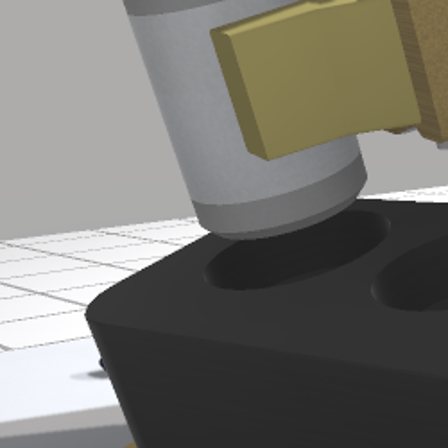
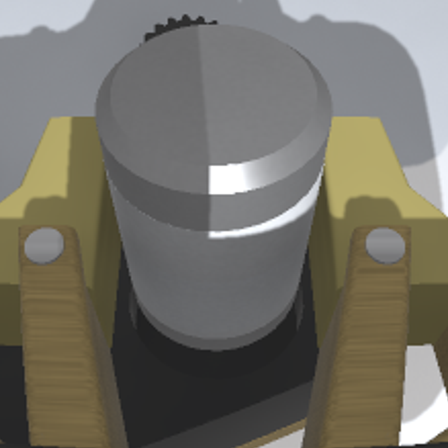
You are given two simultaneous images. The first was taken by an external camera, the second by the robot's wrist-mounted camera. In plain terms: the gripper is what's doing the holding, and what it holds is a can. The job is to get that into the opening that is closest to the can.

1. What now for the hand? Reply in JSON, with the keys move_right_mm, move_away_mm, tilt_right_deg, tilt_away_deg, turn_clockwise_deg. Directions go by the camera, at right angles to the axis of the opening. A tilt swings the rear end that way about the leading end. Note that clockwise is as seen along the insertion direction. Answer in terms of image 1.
{"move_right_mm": -0.3, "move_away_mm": 0.1, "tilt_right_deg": 0, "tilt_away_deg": 0, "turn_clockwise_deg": 0}
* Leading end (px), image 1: [286, 209]
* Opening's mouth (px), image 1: [297, 248]
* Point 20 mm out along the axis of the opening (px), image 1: [259, 128]
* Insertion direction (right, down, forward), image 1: [0.22, 0.86, 0.46]
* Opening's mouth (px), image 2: [216, 297]
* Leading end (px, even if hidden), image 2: [215, 280]
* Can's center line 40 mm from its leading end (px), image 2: [213, 109]
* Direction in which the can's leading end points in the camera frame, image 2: [0.01, 0.58, 0.82]
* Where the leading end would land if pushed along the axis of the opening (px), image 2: [215, 298]
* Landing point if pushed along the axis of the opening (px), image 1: [299, 248]
